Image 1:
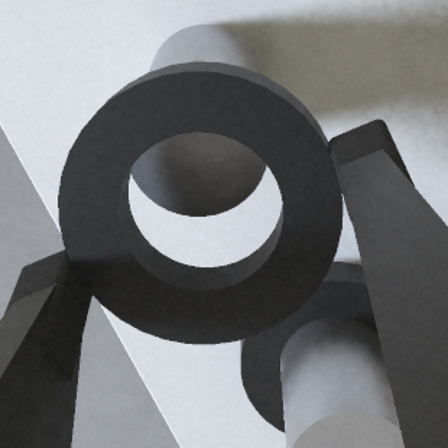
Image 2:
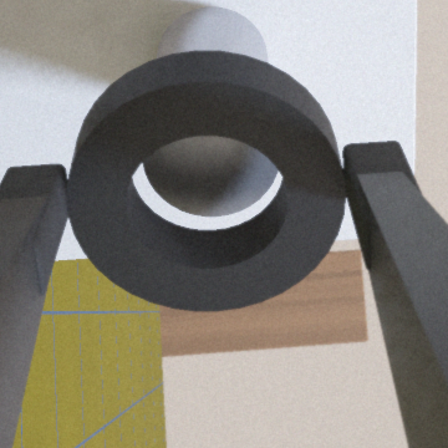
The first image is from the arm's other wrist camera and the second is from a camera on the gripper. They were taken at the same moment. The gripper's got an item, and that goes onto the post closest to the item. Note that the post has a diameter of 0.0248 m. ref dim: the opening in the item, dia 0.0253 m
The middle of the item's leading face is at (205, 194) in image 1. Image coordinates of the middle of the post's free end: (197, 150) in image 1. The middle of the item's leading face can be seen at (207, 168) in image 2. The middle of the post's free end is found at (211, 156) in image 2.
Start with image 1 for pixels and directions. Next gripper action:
Tilt the item's tail end 2.8° right and 5.1° farther from the camera, pivoting on its leading end. Move the item 2 mm left and 3 mm closer to the camera. Then push it straight on.
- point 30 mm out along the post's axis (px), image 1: (189, 216)
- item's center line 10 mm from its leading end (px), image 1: (201, 211)
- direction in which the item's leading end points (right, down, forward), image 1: [-0.01, -0.26, 0.97]
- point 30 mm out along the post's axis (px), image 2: (210, 243)
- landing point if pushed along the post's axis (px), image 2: (208, 137)
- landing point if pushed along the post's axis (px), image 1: (208, 169)
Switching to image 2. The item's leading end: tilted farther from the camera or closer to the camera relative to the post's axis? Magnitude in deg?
5.8° closer
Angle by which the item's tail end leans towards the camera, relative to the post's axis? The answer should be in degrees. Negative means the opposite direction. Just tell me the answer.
-5.8
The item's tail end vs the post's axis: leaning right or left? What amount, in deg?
0.3° right
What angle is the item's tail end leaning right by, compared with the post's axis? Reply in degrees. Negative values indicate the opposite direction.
0.3
